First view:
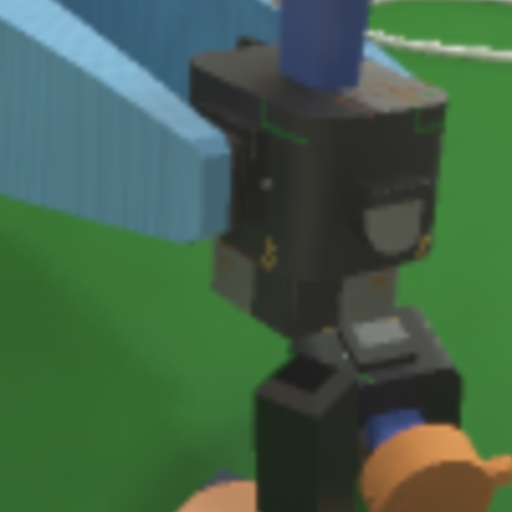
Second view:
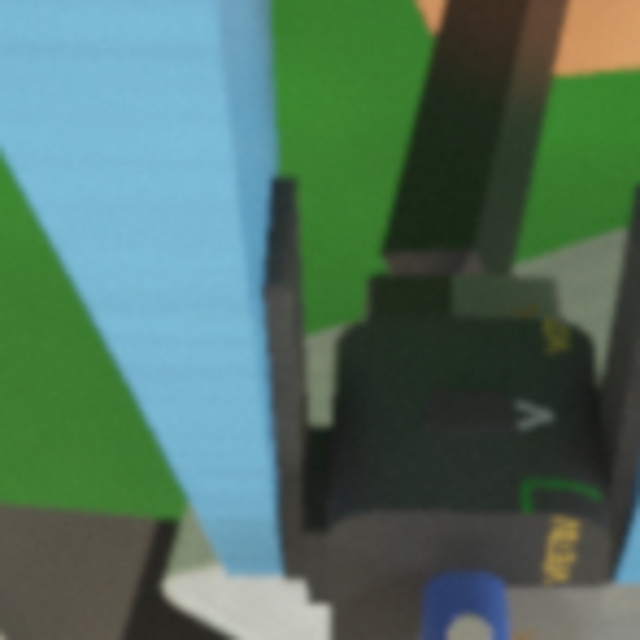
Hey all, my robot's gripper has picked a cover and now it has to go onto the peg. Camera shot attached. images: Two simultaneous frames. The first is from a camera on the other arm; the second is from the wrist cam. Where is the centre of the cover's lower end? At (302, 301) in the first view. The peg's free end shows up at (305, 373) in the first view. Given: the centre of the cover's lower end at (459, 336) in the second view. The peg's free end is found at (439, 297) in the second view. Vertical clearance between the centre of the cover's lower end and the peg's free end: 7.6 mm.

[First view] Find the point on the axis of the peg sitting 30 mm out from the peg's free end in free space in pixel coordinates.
(303, 186)
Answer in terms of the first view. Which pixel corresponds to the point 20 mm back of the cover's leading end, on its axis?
(312, 161)
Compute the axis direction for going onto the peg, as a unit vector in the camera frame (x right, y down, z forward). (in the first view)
[-0.05, 0.76, 0.65]
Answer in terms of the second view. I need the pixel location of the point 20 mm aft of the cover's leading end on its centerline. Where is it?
(461, 501)
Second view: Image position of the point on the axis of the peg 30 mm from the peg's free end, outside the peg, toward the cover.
(379, 552)
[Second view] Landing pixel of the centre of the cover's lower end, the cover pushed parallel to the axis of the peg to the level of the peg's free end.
(473, 274)
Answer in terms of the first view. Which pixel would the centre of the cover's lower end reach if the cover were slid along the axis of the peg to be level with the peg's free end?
(303, 345)
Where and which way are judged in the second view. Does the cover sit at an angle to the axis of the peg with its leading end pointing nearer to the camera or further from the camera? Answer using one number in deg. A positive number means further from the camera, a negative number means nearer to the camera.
9
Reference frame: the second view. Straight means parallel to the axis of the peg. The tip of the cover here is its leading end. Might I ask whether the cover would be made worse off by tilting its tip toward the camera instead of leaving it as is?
No
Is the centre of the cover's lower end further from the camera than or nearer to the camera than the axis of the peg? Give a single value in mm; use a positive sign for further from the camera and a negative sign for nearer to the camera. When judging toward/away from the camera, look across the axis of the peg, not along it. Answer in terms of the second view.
-5.5
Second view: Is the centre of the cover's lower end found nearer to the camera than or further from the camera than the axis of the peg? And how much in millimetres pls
5.5 mm nearer
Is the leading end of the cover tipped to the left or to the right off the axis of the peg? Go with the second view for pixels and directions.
Left
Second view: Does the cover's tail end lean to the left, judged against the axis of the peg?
No
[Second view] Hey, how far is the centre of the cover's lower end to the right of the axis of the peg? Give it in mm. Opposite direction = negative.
2.9
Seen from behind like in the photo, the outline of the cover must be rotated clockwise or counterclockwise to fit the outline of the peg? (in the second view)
counterclockwise
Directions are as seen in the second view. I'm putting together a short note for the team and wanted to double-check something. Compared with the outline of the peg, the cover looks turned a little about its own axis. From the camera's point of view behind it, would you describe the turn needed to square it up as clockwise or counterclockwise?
Counterclockwise
